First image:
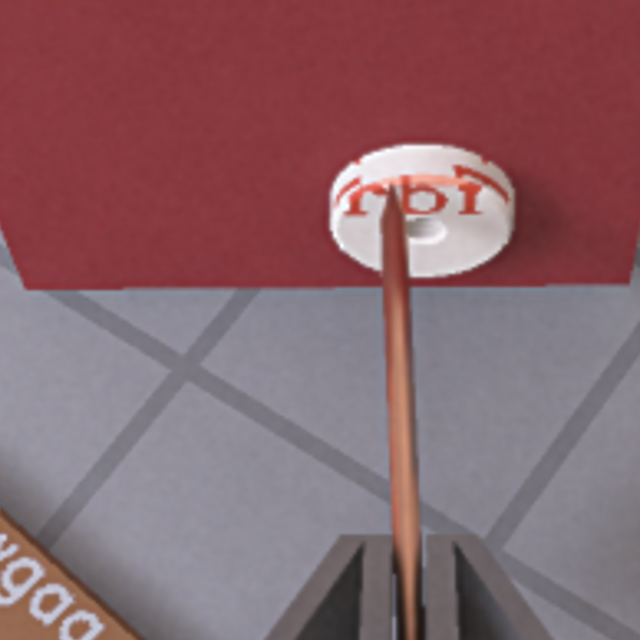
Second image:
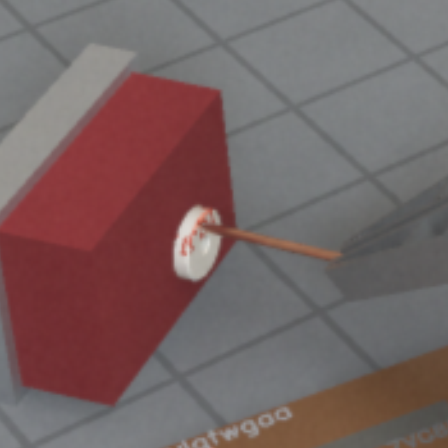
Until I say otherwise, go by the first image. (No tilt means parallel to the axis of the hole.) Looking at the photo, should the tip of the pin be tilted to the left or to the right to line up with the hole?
To the right.
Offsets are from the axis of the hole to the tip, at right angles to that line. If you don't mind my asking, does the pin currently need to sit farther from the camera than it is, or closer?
farther
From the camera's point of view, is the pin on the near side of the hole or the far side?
The near side.
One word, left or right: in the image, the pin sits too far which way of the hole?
left
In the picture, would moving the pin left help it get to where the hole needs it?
No
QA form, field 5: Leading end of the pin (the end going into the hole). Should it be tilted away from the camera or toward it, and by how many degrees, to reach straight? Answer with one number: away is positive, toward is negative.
4°
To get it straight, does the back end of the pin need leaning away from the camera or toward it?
Toward the camera
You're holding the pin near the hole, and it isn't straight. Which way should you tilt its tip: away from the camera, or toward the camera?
away
